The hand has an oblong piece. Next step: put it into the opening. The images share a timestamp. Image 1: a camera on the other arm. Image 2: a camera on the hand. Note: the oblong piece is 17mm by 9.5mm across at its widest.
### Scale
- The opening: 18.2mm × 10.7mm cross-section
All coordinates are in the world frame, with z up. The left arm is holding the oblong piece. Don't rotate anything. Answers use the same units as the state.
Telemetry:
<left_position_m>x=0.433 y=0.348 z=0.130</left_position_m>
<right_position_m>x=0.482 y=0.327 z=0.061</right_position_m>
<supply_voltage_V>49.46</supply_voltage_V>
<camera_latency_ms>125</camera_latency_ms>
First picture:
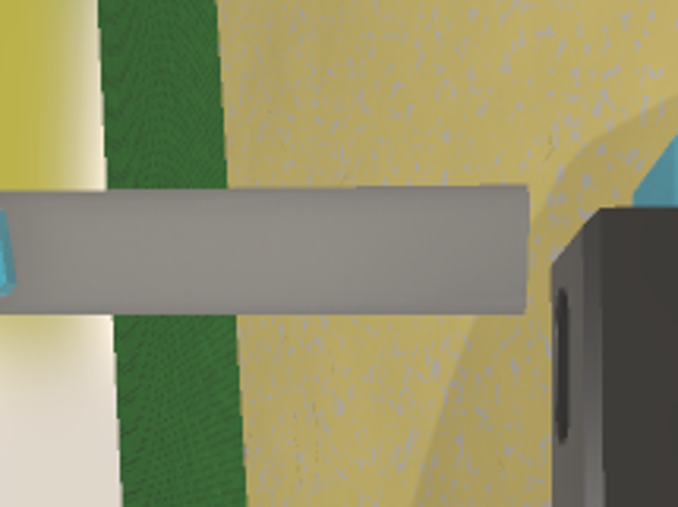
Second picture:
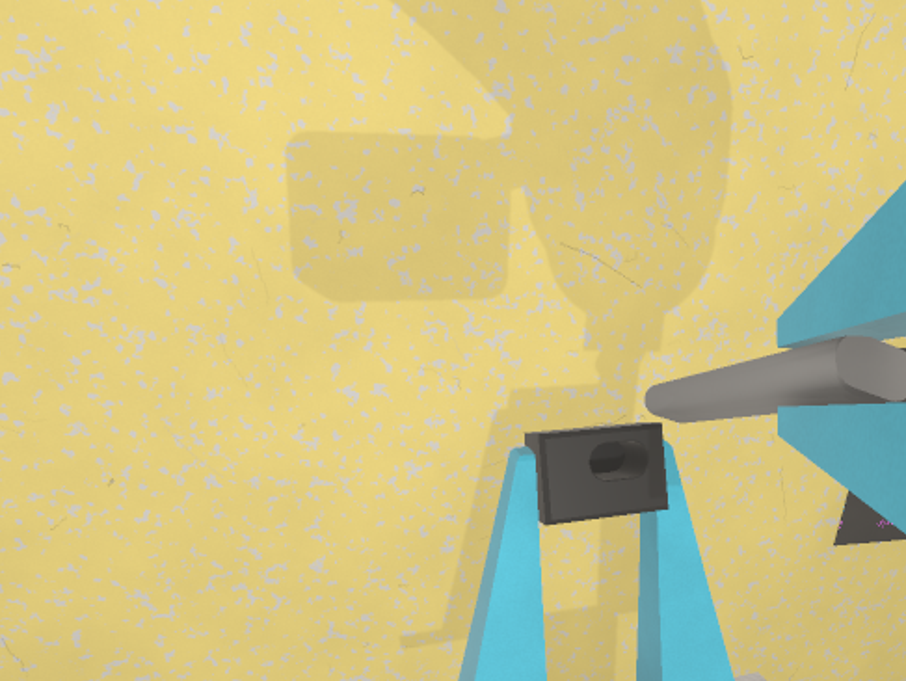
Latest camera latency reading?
125 ms
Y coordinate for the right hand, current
0.327
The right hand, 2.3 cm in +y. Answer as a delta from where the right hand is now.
x=0.000 y=0.023 z=0.000
